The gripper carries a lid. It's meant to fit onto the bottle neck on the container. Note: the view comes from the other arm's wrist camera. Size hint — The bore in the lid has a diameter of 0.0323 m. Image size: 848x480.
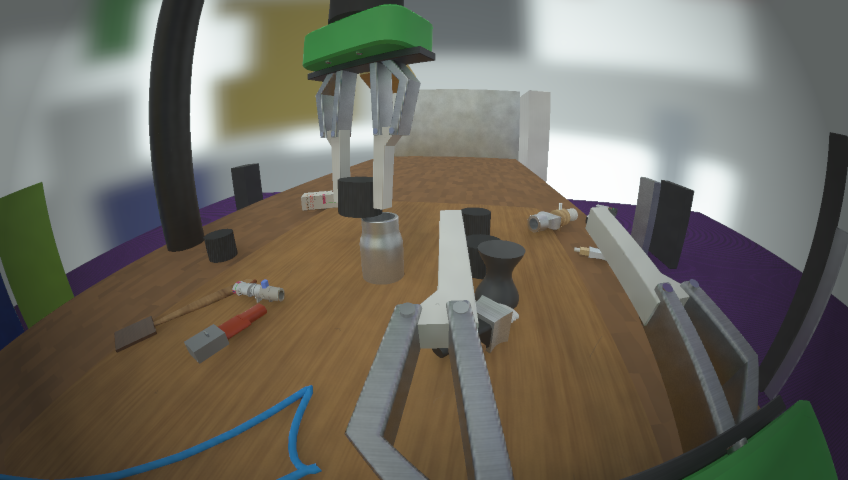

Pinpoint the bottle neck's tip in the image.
(379, 216)
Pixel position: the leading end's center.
(360, 212)
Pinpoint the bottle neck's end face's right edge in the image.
(397, 215)
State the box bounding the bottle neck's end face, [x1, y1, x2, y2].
[361, 211, 397, 222]
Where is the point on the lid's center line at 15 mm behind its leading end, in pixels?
(360, 194)
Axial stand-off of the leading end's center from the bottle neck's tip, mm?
4 mm
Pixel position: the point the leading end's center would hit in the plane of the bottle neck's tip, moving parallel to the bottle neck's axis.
(360, 216)
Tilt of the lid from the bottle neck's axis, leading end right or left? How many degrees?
4° left
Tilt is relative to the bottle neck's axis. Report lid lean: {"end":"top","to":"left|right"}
{"end":"top","to":"right"}
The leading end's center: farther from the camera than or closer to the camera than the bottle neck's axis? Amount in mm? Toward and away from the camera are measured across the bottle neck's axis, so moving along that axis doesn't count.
Unclear from this view: probably between 2 mm closer and 10 mm farther. A closer look or another angle would help.
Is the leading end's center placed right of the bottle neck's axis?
no
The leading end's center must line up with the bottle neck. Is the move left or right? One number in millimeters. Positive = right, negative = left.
16
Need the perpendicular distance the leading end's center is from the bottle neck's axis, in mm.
16
